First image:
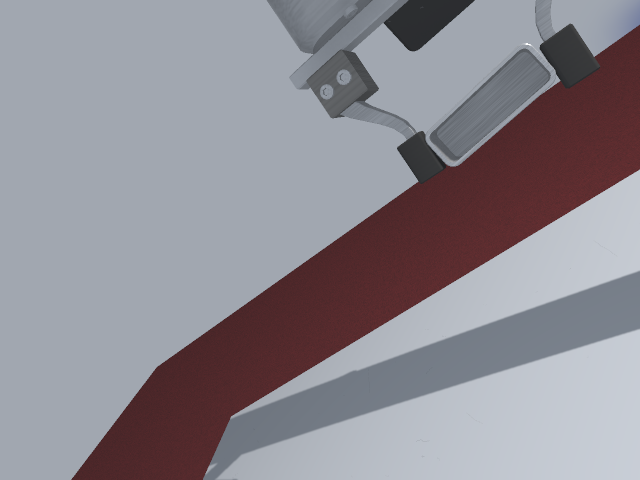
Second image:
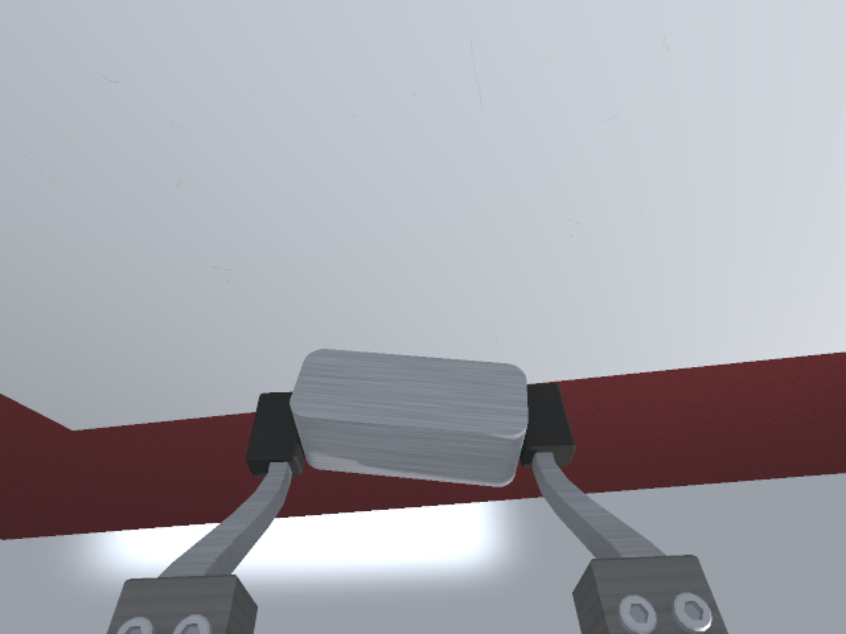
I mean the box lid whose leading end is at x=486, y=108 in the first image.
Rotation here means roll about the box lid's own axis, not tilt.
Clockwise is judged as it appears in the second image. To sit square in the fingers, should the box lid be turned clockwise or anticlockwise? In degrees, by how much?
8 deg anticlockwise
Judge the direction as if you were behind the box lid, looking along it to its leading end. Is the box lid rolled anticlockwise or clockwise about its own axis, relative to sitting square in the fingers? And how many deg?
8 deg clockwise
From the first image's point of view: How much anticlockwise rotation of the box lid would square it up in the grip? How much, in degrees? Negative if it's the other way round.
-8
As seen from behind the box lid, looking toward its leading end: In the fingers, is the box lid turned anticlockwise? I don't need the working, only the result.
no
